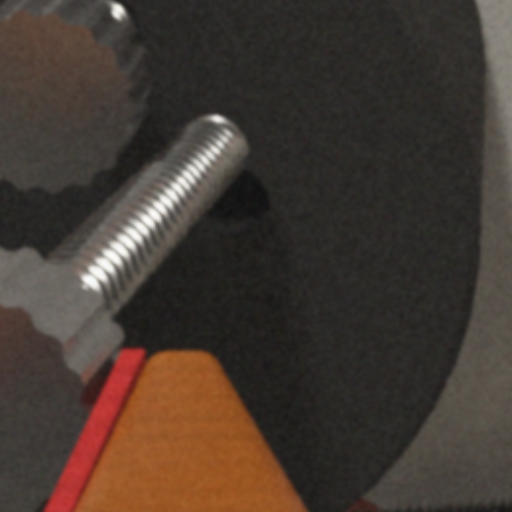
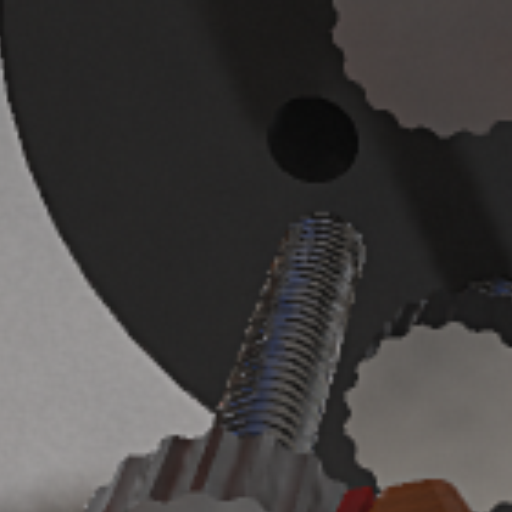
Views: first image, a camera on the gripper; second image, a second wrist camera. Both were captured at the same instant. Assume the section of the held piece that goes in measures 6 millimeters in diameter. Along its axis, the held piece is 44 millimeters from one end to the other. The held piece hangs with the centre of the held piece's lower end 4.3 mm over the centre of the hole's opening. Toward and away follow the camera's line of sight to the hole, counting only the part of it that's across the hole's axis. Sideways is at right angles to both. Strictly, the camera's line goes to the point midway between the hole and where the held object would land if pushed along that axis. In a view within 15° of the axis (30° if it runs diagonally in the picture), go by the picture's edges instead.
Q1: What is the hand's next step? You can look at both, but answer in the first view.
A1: Swing the held piece's back end 8° right, pivoting on its tip. Shift the held piece 3.2 mm right and 6.3 mm farther from the camera. Then slide it straight in.
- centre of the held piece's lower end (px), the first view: (215, 147)
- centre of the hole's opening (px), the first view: (231, 202)
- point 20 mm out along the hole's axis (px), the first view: (184, 315)
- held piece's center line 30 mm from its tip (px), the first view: (69, 298)
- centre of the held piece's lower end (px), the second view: (323, 248)
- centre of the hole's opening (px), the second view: (312, 140)
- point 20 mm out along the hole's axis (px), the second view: (225, 237)
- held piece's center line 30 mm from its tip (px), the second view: (253, 466)
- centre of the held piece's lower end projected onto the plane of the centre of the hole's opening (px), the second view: (339, 227)
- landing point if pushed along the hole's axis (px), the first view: (224, 128)
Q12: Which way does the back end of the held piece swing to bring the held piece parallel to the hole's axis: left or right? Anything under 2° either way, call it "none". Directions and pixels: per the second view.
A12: left
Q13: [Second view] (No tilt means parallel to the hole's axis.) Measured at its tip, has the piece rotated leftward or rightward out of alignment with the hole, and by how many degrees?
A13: Leftward, 8°
